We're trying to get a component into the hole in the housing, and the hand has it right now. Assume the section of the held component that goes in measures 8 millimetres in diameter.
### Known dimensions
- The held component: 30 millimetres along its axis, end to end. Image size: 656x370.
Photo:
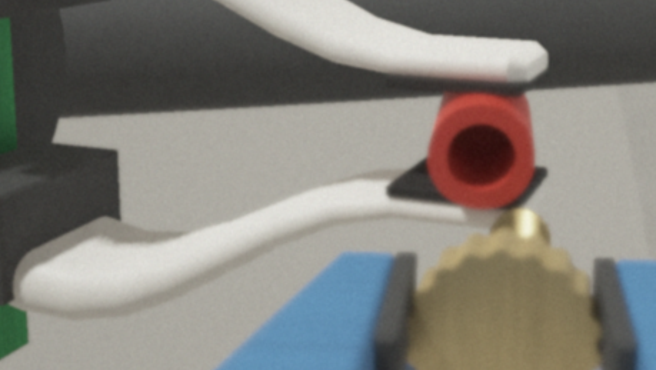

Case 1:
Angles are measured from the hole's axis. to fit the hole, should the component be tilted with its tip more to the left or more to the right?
left
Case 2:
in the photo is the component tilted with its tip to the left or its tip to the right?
right
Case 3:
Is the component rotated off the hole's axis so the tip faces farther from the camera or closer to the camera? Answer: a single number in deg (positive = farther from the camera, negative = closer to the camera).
0
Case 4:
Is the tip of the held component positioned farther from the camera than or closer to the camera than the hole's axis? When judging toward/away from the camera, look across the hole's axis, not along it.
farther
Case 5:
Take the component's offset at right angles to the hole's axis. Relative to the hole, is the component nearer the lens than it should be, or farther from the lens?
Farther
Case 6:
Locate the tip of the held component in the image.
(520, 237)
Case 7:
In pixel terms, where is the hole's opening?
(481, 157)
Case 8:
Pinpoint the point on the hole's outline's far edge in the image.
(481, 190)
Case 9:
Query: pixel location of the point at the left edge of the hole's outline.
(446, 157)
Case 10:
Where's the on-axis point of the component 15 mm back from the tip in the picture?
(512, 284)
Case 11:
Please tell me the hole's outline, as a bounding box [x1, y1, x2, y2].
[446, 123, 515, 190]
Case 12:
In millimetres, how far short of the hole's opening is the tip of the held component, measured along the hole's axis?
0.4 mm
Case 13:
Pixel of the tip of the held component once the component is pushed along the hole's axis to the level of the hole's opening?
(519, 236)
